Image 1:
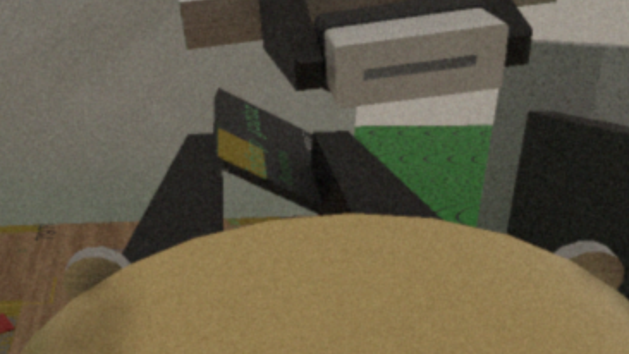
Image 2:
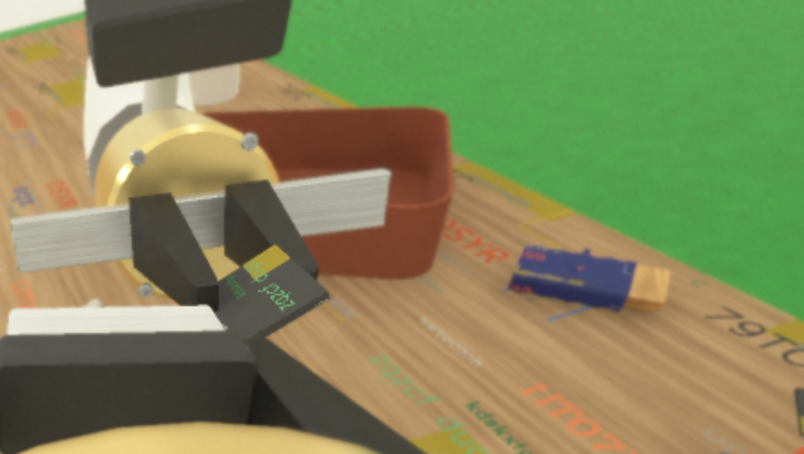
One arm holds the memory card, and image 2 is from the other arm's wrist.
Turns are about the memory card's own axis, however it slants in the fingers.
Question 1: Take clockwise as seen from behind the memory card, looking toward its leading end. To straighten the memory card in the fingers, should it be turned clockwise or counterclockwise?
counterclockwise
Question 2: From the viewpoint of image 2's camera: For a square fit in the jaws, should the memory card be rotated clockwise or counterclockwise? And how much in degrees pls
clockwise, 29°
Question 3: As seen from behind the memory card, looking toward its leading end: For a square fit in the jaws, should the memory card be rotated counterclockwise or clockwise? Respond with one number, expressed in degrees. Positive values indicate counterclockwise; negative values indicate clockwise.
+29
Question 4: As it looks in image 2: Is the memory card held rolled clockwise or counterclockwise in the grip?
counterclockwise
